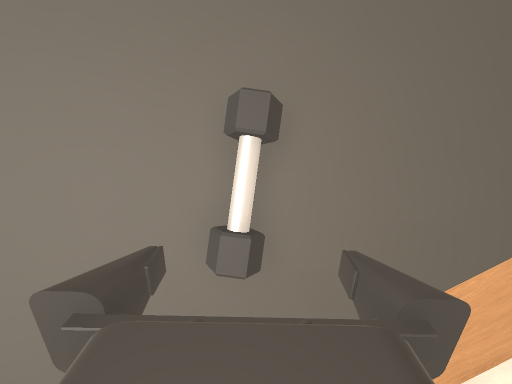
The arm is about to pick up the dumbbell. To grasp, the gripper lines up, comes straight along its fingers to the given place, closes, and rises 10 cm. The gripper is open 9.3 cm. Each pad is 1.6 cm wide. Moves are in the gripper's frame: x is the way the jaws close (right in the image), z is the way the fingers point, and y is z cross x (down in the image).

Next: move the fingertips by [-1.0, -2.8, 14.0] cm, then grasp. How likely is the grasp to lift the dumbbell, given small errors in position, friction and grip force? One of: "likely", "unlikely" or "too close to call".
unlikely

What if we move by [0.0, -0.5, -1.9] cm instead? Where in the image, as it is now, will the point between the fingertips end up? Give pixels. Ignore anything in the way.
[252, 277]

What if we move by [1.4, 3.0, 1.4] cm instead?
[274, 285]

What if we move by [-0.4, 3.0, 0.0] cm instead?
[244, 303]

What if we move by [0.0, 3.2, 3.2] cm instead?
[252, 270]

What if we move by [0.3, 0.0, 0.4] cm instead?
[258, 256]

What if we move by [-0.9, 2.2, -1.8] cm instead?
[233, 320]

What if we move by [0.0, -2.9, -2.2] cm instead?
[252, 234]

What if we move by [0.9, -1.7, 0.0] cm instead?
[270, 233]
